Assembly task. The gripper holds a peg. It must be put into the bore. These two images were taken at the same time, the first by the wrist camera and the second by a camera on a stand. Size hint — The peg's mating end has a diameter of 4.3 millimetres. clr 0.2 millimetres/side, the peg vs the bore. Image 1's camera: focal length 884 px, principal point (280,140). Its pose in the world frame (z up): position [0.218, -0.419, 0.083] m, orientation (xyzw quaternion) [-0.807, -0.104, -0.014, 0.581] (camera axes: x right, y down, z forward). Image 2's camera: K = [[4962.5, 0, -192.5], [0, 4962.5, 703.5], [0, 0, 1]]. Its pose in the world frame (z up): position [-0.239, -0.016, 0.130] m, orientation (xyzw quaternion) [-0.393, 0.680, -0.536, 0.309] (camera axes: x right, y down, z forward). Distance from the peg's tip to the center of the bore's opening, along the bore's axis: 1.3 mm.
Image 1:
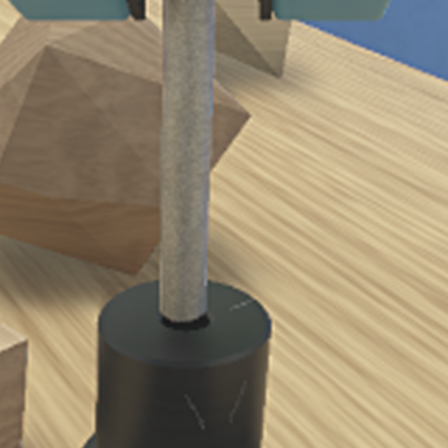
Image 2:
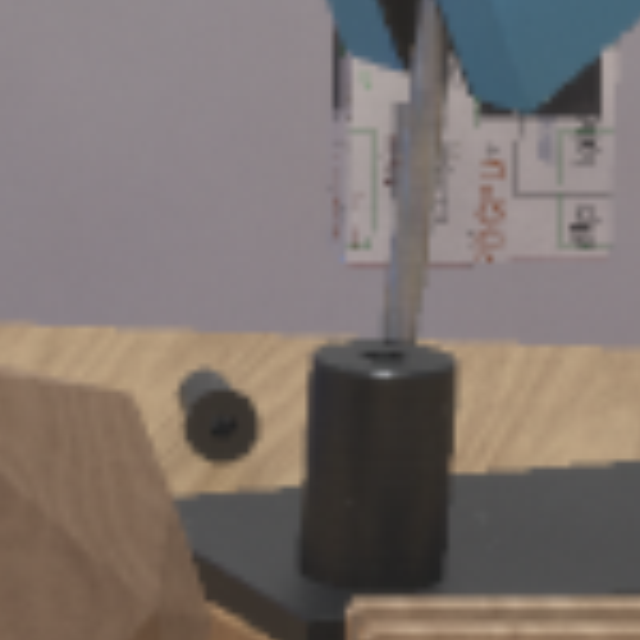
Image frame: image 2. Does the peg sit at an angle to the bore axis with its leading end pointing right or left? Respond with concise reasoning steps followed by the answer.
Leading end at (397,343)
30 mm back along its center line: (430,77)
If it were straight, that would be at (414,77)
The difference has a component of 15.8 px right
At about 9.14 px/mm, that's 15.8 / 9.14 = 1.7 mm
Its back end leans asin(1.7 / 30) = 3° that way, so its leading end points left
So: Left
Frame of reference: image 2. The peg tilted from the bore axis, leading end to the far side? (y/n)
No
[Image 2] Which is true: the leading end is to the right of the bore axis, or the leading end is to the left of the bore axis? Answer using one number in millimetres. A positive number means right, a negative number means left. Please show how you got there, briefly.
Leading end at (397,343), bore at (384,356)
Gap along the axis ≈ 1.3 mm
Pushed straight in, it lands at (396,354)
Its miss has a component of 12.3 px right
Scale that way ≈ 9.0 px/mm
Offset = 12.3 / 9.0 = 1.4 mm
So: 1.4
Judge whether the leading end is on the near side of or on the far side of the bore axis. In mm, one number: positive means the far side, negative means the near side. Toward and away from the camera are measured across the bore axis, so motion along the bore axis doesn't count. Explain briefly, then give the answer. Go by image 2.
Image 2: leading end at (397,343), bore at (384,356)
Image 1: leading end at (182,313), bore at (185,316)
Let g be the gap along the axis, d the offset away from image 2's camera, and s the offset to the right in image 2
s ≈ 1.4 mm
In image 2 it looks 1.5 mm out along the axis: 0.97 g + 0.23 d = 1.5
In image 1 it looks -0.3 mm across the axis (right is positive): 0.64 d - 0.77 s = -0.3
Solving: g = 1.3 mm, d = 1.2 mm
So: 1.2
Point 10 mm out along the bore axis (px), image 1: (190,220)
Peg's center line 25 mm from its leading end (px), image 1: (188,55)
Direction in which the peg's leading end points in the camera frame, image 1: [-0.06, 0.93, 0.37]
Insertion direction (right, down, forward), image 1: [-0.08, 0.95, 0.31]
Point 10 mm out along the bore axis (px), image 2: (390,268)
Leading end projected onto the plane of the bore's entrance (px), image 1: (182,325)
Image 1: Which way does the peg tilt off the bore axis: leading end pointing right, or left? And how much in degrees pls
Right, 1°
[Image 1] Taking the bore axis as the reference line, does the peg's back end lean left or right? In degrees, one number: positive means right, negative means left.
-1
